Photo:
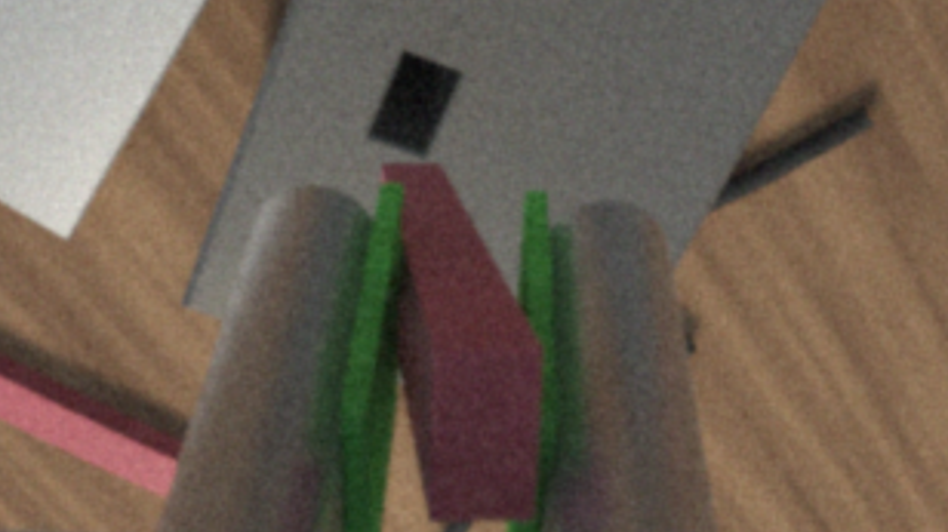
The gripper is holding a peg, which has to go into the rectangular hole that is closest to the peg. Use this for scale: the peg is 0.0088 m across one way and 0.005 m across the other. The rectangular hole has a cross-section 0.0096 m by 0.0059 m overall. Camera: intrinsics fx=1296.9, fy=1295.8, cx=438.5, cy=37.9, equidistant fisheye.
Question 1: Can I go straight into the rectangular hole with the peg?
No. Swing the peg's rear end 5 deg to the left and 21 deg further from the camera, pivoting on its tip. Turn it 20 deg clockwise, as seen from its rear end. Shift the peg 0.9 mm to the left and 3.4 mm nearer to the camera. Then guide it straight in.
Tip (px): (409, 212)
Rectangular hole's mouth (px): (414, 105)
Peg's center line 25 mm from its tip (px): (434, 287)
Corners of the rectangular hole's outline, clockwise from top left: (403, 50), (462, 73), (425, 157), (367, 135)
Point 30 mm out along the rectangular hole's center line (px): (386, 288)
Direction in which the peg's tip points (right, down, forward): [-0.09, -0.07, 0.99]
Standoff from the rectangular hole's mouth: 13.6 mm
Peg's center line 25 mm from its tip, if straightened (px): (383, 399)
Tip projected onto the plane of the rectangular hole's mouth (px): (419, 137)
